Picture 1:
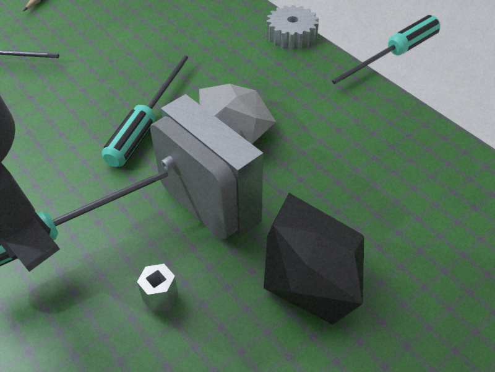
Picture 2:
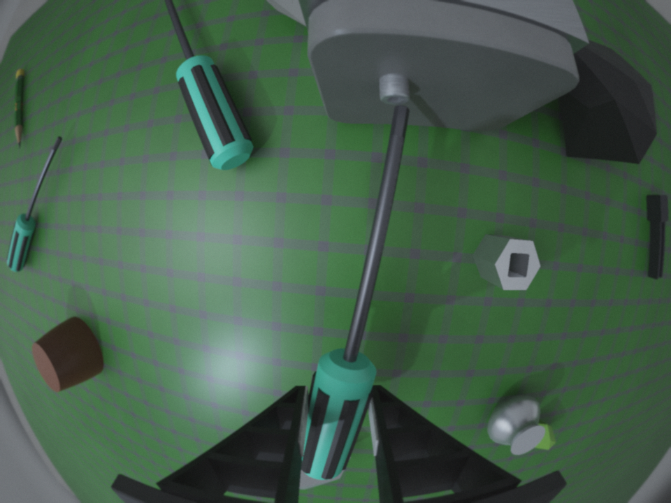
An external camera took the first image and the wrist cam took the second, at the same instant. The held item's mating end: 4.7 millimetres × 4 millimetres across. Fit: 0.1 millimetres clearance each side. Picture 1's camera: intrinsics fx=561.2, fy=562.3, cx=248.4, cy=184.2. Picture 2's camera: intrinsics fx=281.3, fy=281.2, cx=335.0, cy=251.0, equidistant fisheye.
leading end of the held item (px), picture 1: [167, 172]
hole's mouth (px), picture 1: [164, 165]
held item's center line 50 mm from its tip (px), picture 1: [99, 203]
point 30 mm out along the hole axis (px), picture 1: [128, 188]
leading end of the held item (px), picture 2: [402, 107]
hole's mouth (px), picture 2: [394, 99]
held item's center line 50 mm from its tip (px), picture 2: [371, 268]
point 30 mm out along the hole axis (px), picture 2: [397, 202]
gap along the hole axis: 0.5 mm
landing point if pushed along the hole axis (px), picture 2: [402, 105]
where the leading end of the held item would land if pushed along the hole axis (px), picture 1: [167, 172]
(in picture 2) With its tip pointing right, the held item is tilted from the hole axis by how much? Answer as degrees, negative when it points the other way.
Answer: +11
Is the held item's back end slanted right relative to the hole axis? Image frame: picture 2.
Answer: no
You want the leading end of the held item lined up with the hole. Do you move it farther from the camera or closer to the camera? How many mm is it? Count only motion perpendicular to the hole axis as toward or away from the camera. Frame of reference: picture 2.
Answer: closer, 4.9 mm
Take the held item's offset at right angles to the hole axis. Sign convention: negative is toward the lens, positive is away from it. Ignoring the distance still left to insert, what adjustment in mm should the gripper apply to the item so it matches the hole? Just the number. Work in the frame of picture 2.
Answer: -4.9
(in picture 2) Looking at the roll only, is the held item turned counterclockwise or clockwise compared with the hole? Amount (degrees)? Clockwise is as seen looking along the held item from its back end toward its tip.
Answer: Can't tell exactly from this view: probably between 20° clockwise and 11° counterclockwise. A closer look or another angle would help.
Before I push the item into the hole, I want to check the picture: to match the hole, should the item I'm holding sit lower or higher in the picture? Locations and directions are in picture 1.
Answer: higher
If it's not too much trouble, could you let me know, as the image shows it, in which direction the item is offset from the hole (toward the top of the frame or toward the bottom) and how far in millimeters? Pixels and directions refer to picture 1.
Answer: Toward the bottom of the frame, 5.1 mm
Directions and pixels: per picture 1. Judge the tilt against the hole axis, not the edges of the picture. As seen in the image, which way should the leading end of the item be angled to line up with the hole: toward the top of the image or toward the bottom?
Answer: top
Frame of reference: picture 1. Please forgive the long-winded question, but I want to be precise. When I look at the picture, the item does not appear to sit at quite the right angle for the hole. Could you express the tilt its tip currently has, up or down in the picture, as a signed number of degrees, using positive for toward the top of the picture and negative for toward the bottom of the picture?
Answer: -8°
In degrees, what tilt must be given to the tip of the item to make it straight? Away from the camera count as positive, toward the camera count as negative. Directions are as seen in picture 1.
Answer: +7°
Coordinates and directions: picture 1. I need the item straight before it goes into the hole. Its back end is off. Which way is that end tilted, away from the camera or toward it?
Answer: Away from the camera.
